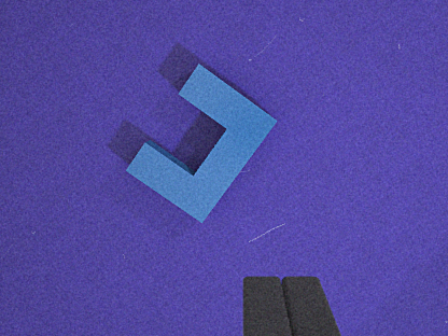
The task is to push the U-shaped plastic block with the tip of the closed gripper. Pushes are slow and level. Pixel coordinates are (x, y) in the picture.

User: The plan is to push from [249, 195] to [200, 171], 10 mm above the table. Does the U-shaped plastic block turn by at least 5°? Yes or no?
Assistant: Yes
